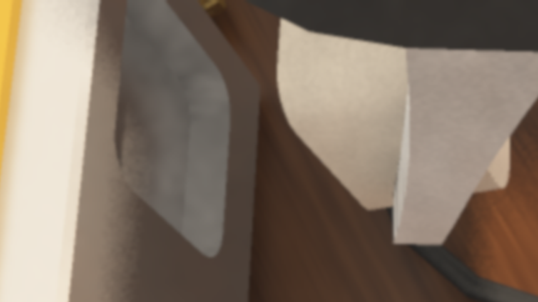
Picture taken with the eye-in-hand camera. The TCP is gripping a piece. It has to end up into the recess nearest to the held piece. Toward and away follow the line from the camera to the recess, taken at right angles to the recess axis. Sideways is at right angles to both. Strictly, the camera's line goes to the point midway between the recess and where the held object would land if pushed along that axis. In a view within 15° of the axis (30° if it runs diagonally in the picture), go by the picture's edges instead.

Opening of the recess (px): (178, 123)
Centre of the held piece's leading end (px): (337, 62)
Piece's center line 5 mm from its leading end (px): (369, 55)
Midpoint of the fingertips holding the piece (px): (418, 88)
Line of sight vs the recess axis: 64°
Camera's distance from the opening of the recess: 18.3 cm
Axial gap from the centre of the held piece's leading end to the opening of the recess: 30.4 mm
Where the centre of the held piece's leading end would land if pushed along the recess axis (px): (155, 99)
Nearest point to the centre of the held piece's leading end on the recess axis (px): (355, 90)
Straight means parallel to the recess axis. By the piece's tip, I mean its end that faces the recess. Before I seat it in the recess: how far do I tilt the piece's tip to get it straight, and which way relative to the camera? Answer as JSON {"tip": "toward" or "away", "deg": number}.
{"tip": "toward", "deg": 5}
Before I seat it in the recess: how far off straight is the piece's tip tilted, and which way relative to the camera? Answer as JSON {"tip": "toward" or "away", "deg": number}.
{"tip": "away", "deg": 5}
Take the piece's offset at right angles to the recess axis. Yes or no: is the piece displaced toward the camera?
Yes
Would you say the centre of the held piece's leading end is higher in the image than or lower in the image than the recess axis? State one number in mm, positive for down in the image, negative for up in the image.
-4.3
